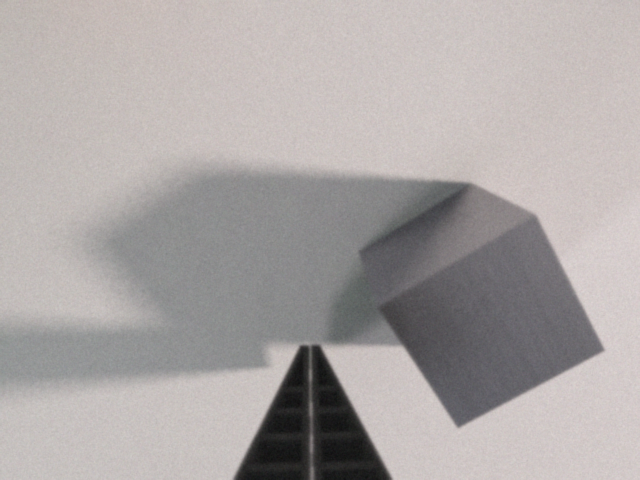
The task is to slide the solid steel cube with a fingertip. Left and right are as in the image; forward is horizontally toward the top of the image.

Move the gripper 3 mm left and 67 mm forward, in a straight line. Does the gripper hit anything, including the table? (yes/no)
no

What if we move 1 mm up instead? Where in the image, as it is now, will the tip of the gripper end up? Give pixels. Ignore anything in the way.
(310, 365)
